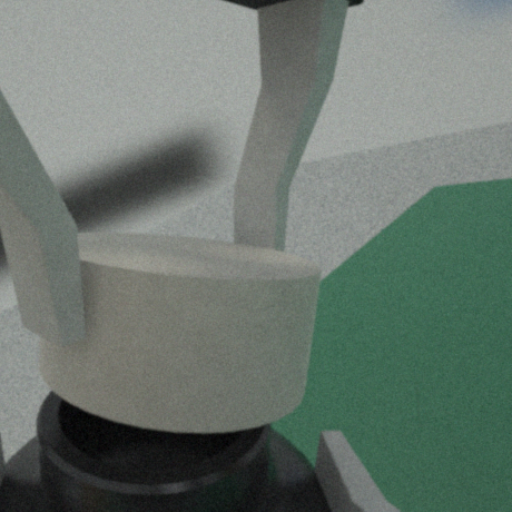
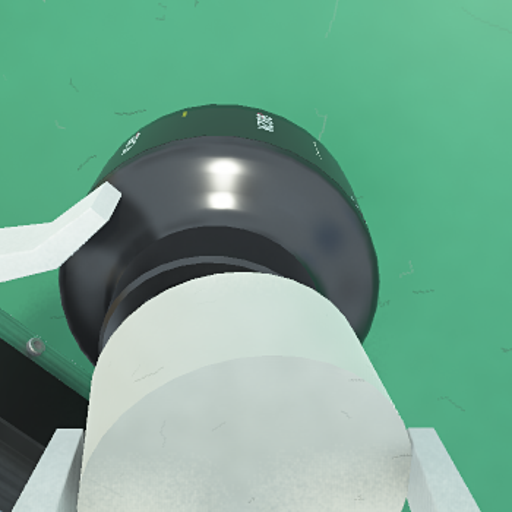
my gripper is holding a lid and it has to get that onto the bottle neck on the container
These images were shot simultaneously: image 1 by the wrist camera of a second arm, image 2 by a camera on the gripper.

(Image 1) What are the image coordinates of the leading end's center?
(170, 364)
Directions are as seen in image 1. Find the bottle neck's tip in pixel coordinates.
(153, 401)
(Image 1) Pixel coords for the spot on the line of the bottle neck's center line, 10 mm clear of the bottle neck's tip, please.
(152, 354)
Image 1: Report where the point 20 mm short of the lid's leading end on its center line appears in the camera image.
(180, 262)
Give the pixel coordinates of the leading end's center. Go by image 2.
(230, 391)
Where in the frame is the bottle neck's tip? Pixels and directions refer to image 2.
(213, 360)
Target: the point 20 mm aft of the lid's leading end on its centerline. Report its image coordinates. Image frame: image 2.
(248, 483)
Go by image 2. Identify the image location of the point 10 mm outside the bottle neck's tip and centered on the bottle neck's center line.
(210, 397)
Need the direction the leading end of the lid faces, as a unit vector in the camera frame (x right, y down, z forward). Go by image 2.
[-0.15, -0.33, 0.93]
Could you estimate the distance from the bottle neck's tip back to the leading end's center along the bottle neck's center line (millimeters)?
7 mm
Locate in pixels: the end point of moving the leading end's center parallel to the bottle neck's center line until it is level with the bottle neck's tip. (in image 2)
(231, 365)
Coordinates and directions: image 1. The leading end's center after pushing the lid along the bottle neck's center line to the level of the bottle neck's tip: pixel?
(171, 396)
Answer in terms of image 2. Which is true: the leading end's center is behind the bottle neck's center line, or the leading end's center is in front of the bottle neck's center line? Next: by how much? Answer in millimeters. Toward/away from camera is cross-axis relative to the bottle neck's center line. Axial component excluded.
Behind, 1 mm
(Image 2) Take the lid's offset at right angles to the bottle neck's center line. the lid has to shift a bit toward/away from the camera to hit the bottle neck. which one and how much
toward, 1 mm
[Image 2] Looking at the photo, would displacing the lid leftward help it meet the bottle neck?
Yes
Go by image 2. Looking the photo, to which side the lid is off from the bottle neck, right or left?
Right
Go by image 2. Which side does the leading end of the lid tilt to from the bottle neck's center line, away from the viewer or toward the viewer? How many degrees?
Away, 1°
